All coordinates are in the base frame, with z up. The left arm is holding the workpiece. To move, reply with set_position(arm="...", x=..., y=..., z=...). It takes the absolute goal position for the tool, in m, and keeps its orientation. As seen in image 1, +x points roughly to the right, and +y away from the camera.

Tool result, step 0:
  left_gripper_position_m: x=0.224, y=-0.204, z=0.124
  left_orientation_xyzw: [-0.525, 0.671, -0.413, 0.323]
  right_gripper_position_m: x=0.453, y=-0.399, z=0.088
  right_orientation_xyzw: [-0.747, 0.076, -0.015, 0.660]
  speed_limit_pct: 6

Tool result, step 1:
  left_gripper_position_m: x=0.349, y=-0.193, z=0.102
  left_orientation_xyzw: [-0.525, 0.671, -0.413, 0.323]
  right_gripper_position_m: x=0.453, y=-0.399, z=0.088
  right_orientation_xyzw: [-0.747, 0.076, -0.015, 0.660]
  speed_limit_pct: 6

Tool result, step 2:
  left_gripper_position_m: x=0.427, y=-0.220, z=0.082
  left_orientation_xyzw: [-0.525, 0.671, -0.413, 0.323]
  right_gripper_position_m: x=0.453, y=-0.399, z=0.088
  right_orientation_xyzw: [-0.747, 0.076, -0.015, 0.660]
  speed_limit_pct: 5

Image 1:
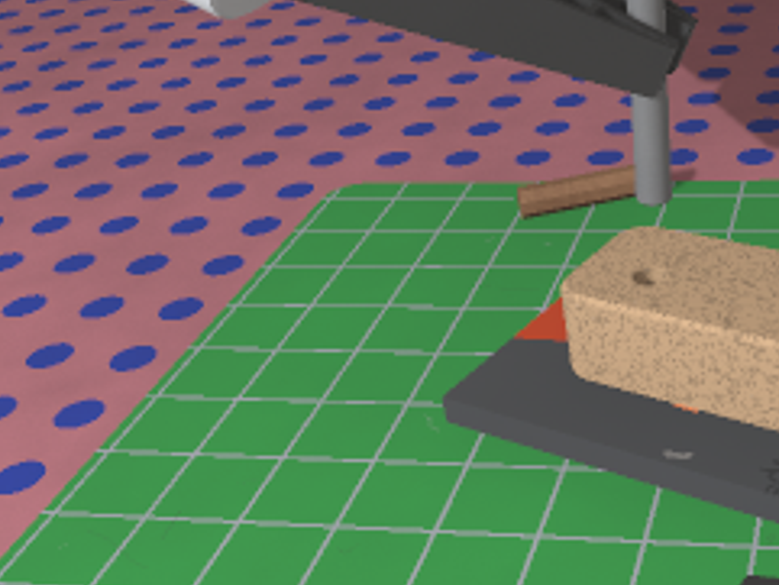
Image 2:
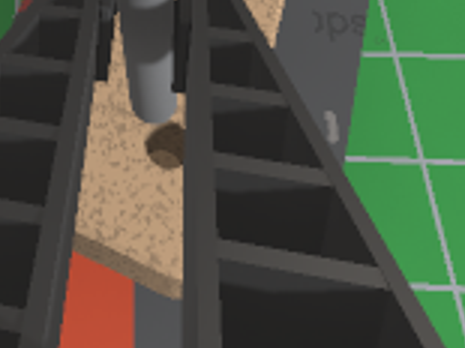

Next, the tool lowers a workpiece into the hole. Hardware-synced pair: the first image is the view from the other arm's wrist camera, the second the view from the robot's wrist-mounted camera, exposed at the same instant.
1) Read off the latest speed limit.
5%
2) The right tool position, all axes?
x=0.453, y=-0.399, z=0.088
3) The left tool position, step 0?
x=0.224, y=-0.204, z=0.124
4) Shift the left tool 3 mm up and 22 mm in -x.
set_position(arm="left", x=0.405, y=-0.220, z=0.085)
